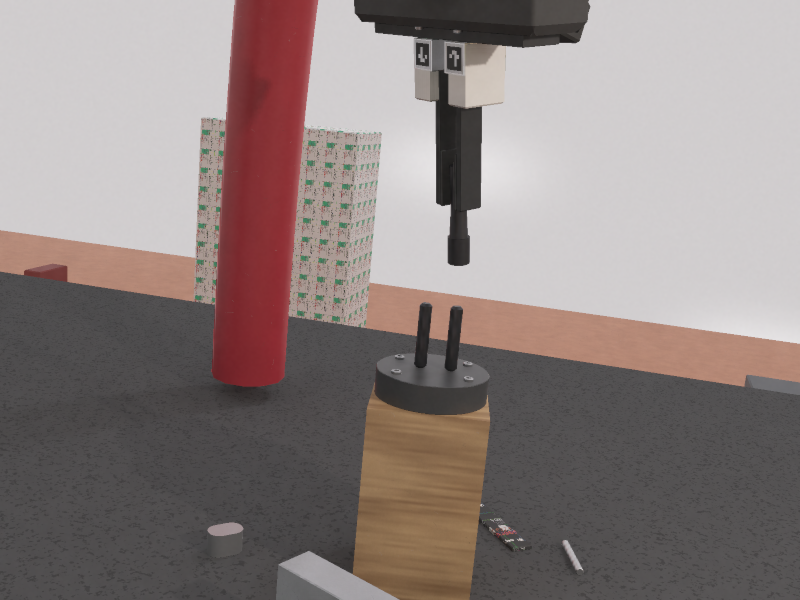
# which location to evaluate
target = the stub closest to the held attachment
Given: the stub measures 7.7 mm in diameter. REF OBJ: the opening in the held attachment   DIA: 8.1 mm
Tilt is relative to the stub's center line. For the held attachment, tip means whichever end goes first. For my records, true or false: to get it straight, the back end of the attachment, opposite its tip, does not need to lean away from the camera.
False
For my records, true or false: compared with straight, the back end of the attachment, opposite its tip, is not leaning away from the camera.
True
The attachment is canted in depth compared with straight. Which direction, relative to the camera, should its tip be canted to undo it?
Toward the camera
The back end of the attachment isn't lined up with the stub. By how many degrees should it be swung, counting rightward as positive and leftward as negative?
+5°
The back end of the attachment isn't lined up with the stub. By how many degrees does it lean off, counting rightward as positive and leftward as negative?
-5°
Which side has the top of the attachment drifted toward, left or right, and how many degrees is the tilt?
Left, 5°
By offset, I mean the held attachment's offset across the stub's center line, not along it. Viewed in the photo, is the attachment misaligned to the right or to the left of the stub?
Left
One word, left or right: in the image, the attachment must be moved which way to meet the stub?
right
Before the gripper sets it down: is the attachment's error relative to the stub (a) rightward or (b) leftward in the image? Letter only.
b
